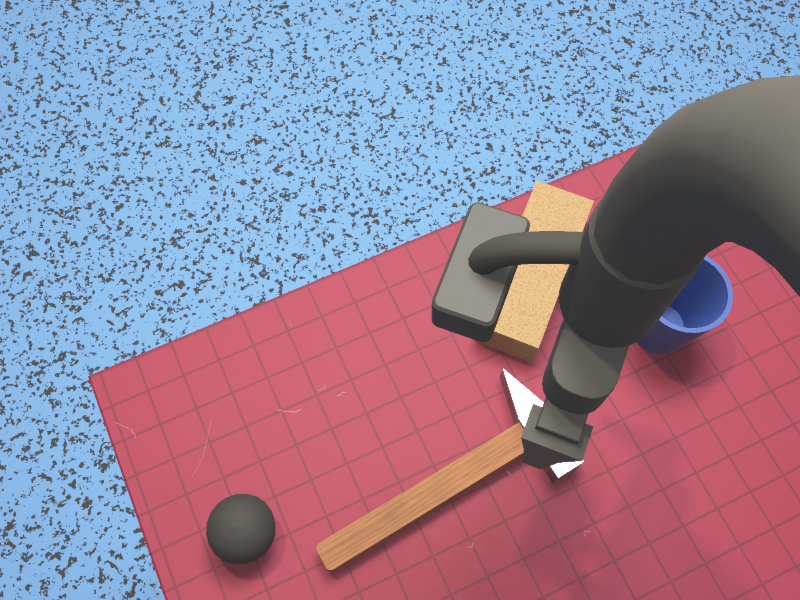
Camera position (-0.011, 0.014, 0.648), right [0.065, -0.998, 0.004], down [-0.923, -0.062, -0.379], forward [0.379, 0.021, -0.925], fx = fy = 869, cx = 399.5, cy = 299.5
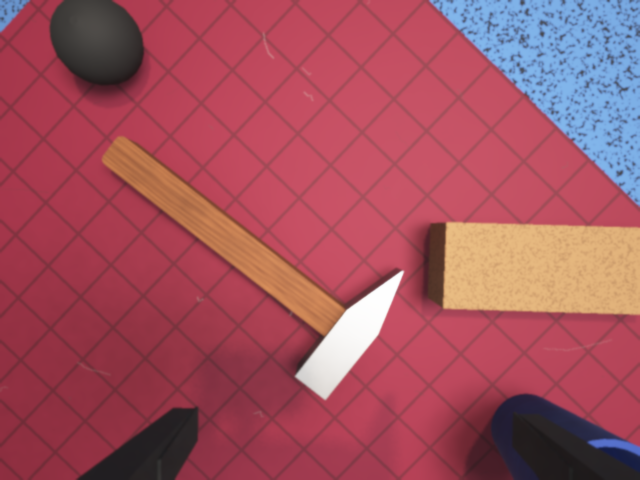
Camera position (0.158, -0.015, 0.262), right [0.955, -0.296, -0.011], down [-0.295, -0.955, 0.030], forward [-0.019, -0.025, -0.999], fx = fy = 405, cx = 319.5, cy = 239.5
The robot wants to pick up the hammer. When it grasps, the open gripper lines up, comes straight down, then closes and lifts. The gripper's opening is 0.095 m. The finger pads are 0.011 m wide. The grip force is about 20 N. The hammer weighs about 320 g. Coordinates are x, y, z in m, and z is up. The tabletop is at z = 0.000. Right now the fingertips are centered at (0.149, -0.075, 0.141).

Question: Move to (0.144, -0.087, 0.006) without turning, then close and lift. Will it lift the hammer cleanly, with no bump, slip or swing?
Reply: Yes
